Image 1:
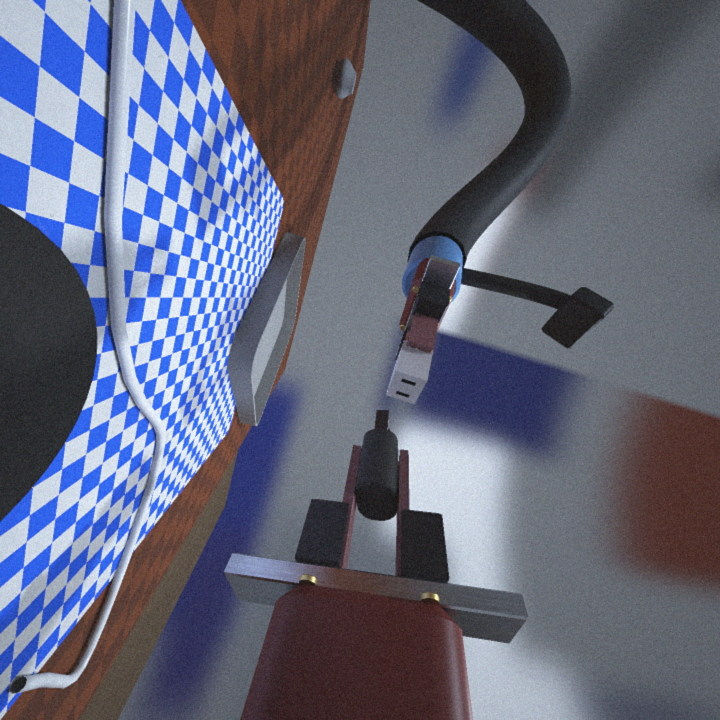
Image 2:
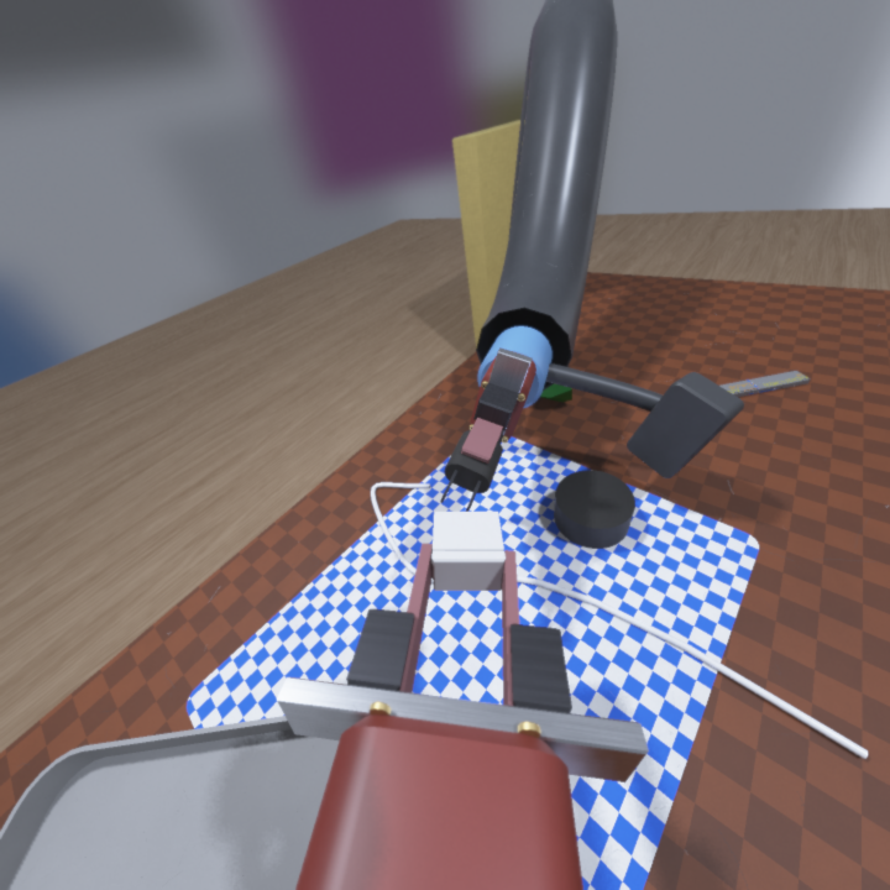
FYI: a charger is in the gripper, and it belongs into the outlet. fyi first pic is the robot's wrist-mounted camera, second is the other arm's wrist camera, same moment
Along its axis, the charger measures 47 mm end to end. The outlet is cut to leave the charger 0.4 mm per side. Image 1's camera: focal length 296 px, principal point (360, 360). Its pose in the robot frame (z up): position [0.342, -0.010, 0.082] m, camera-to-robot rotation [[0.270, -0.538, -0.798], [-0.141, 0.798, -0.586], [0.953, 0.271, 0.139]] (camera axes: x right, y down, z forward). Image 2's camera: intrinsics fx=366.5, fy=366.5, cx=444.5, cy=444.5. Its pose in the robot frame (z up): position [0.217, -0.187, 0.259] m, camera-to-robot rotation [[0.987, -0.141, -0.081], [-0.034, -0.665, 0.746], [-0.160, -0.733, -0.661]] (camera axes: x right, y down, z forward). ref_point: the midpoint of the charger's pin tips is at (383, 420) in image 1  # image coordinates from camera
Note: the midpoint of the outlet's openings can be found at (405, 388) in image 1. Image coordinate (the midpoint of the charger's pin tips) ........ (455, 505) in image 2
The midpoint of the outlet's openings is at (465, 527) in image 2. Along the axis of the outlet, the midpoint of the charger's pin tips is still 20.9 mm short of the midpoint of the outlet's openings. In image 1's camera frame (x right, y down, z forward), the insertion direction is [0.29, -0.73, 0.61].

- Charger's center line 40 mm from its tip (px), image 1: (377, 487)
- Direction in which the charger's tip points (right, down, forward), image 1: [0.13, -0.52, 0.84]
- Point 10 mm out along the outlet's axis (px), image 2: (464, 510)
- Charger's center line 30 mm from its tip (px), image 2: (473, 464)
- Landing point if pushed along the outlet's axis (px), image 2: (455, 538)
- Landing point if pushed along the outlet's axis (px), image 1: (392, 388)
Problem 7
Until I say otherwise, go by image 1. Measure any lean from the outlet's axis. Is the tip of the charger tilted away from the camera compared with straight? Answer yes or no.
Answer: yes
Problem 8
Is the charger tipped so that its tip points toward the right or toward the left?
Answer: Its tip points toward the left.
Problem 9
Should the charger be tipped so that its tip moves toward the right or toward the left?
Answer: Its tip should move toward the right.
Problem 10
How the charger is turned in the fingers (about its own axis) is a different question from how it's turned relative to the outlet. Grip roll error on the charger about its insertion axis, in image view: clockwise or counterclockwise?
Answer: counterclockwise
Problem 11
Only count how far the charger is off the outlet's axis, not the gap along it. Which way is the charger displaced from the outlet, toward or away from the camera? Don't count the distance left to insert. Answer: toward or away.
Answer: away
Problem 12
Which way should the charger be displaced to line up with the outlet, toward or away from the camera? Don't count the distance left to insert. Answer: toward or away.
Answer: toward
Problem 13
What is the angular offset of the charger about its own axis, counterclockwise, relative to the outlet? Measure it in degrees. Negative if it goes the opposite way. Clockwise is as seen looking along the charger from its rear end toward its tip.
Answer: 17
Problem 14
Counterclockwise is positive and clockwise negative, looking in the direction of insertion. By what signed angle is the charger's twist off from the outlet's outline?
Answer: +17°
